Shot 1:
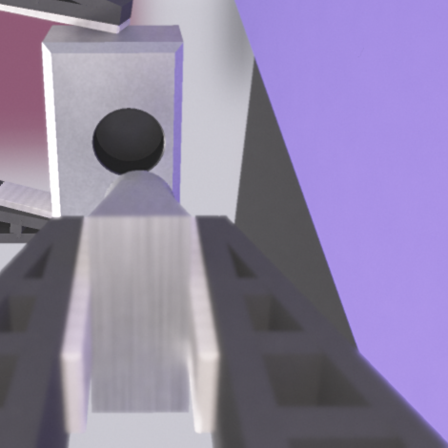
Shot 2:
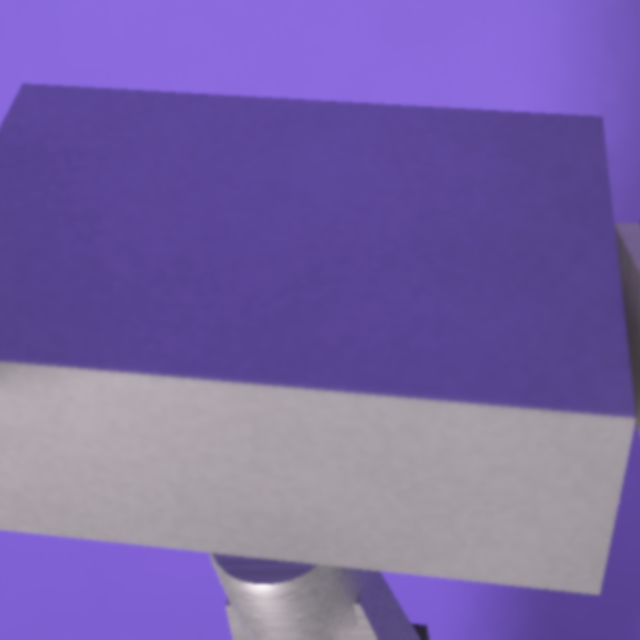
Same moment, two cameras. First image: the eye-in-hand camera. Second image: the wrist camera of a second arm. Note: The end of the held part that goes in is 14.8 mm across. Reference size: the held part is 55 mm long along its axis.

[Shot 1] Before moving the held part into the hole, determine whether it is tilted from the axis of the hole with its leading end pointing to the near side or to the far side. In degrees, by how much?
Far side, 12°
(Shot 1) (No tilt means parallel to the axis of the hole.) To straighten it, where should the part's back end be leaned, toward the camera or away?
It should be leaned away from the camera.
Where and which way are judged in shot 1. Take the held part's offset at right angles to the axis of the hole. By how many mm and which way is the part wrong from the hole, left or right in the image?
2.5 mm right
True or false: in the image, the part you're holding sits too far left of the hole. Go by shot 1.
False
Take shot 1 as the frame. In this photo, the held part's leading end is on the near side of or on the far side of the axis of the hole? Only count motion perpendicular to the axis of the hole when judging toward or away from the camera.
Far side
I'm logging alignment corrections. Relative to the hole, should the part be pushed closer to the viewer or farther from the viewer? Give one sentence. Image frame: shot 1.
It should be pushed closer to the viewer.
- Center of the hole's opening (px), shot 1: (128, 143)
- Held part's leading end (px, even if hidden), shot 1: (139, 205)
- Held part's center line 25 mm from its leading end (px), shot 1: (139, 242)
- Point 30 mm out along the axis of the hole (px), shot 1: (126, 198)
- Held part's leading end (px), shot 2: (275, 523)
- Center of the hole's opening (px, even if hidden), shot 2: (307, 380)
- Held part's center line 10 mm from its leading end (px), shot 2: (298, 582)
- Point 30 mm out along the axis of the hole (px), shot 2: (312, 579)
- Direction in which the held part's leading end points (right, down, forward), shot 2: [-0.25, -0.80, -0.55]
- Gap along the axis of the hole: 24.8 mm
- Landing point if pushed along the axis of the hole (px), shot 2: (266, 355)
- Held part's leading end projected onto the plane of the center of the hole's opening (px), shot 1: (139, 158)
